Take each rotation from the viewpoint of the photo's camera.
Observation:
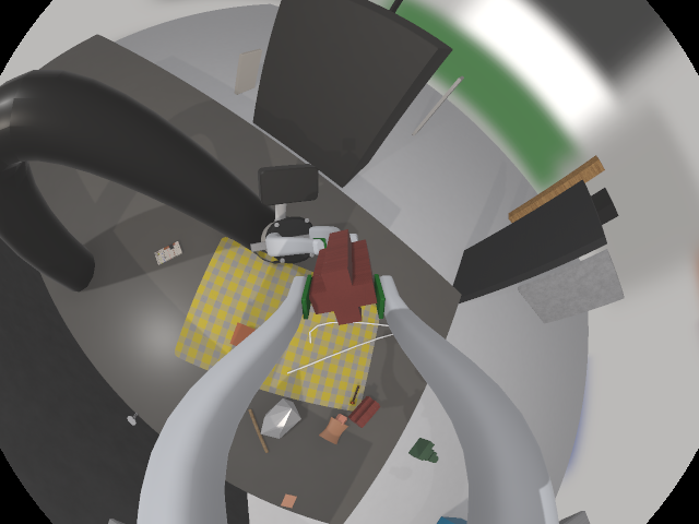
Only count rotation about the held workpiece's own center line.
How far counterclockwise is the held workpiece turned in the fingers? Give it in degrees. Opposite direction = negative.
14
